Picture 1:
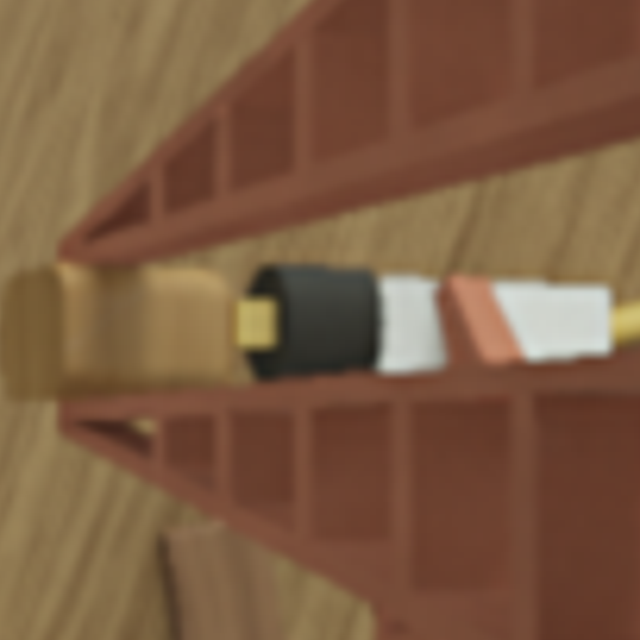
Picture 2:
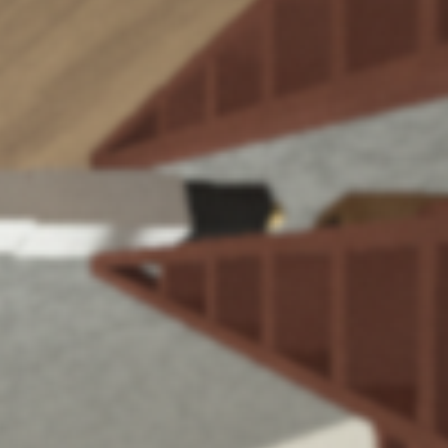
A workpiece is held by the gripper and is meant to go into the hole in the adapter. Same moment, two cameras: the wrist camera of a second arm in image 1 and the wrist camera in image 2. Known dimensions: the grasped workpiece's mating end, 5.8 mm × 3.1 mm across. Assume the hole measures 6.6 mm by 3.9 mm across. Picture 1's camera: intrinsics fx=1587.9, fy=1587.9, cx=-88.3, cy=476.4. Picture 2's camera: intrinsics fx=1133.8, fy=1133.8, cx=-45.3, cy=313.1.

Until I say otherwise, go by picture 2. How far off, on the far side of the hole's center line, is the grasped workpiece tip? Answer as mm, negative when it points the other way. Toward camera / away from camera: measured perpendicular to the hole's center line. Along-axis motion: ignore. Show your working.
Picture 2: leading end at (275, 216), hole at (329, 231)
Picture 1: leading end at (233, 323), hole at (192, 338)
Let g be the gap along the axis, d the offset away from picture 2's camera, and s the offset downward in picture 2
s ≈ -2.4 mm
In picture 2 it looks 9.0 mm out along the axis: 0.83 g + 0.56 d = 9.0
In picture 1 it looks -2.1 mm across the axis (down is positive): -0.87 d - 0.48 s = -2.1
Solving: g = 8.3 mm, d = 3.7 mm
Answer: +3.7

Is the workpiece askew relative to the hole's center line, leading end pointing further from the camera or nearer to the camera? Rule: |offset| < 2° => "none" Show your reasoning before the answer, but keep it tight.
If it were straight, the workpiece would be seen about 58° from end-on
It's seen about 58° from end-on
Its tail end leans 58 - 58 = 0°
Answer: none

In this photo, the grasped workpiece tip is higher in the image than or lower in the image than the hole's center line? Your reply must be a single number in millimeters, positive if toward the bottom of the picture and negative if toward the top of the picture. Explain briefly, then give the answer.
Leading end at (275, 216), hole at (329, 231)
Gap along the axis ≈ 8.4 mm
Pushed straight in, it lands at (317, 217)
Its miss has a component of 13.4 px toward the top of the picture
Scale that way ≈ 5.71 px/mm
Offset = 13.4 / 5.71 = 2.3 mm
Answer: -2.3
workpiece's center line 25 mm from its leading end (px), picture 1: (391, 328)
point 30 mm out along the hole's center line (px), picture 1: (388, 343)
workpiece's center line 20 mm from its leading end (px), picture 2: (171, 214)
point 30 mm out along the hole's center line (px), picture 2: (172, 228)
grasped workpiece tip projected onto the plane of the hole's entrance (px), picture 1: (176, 321)
